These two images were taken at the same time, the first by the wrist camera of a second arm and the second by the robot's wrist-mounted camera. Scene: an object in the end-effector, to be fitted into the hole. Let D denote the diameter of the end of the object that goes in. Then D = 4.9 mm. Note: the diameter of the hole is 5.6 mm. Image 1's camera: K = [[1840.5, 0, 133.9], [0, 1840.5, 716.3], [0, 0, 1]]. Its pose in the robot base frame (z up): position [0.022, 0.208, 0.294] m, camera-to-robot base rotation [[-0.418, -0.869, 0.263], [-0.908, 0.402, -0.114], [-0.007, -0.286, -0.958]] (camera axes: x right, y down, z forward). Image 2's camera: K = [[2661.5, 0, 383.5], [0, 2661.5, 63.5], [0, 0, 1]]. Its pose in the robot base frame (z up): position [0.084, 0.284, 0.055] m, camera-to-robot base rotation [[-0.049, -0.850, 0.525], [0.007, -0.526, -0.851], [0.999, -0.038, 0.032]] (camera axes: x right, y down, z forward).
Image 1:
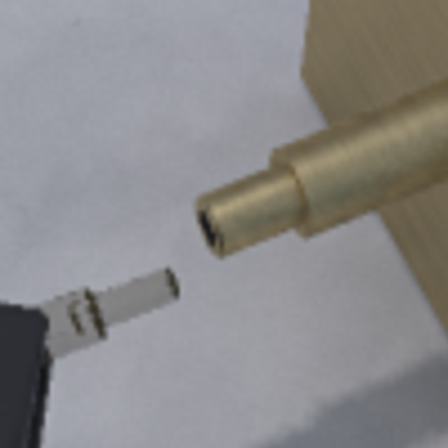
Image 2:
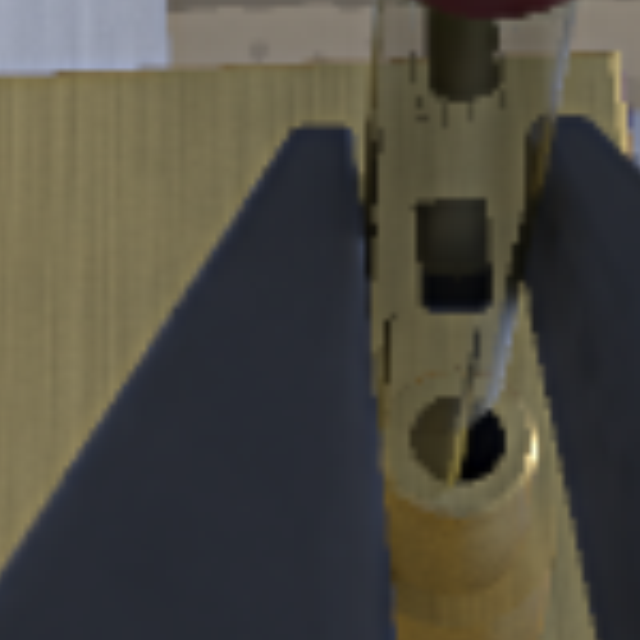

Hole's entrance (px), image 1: (207, 228)
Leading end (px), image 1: (173, 283)
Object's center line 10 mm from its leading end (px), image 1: (109, 308)
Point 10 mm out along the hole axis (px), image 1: (143, 255)
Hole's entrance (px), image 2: (457, 439)
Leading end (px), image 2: (416, 461)
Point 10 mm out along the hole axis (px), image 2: (463, 365)
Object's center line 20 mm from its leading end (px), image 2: (437, 294)
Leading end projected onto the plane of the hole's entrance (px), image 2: (414, 512)
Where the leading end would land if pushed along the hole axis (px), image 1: (219, 264)

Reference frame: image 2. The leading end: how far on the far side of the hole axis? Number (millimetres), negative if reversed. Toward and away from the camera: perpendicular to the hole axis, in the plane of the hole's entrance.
-4.7

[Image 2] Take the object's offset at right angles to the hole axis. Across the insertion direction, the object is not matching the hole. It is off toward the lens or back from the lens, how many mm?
Toward the lens, 4.7 mm.
